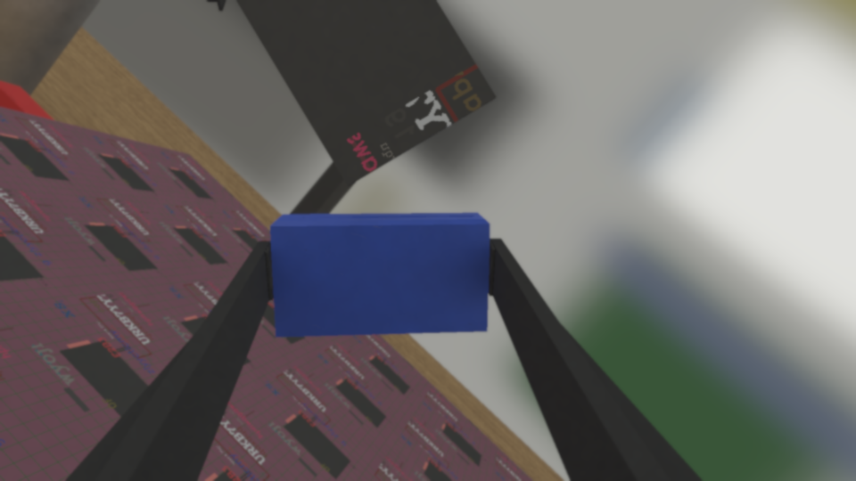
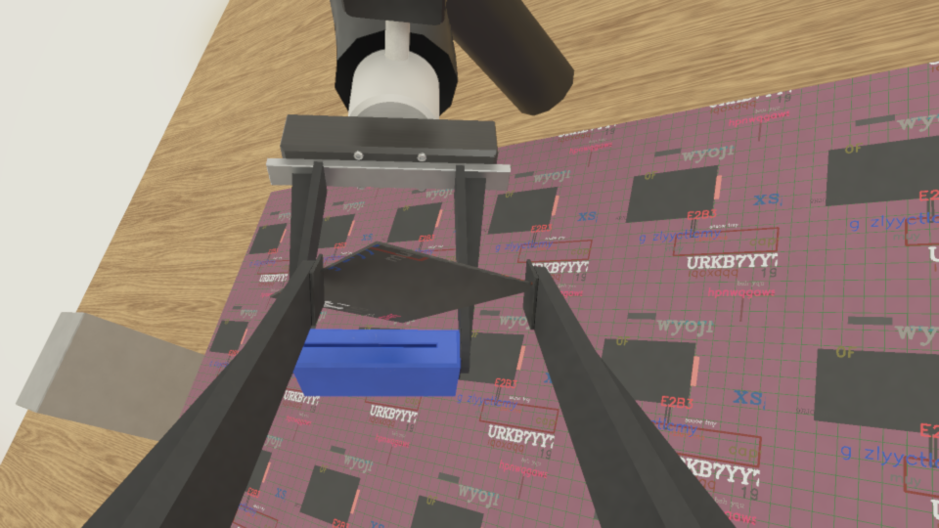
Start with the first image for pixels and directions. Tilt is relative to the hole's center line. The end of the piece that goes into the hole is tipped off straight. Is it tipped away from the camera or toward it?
toward

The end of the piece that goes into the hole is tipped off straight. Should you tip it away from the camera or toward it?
away

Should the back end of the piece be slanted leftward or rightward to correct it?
It should be slanted rightward.

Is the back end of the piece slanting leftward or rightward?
It slants leftward.

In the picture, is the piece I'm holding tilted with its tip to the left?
No

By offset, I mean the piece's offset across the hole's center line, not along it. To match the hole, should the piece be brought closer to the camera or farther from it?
Farther

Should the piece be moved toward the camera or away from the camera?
away from the camera

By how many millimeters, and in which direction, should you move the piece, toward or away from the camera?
3.6 mm away from the camera

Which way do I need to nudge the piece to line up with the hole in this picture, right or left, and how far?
Left, 10.5 mm

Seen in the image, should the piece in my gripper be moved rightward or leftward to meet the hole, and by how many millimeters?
Leftward, 10.5 mm

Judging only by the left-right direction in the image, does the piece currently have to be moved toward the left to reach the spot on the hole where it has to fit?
Yes
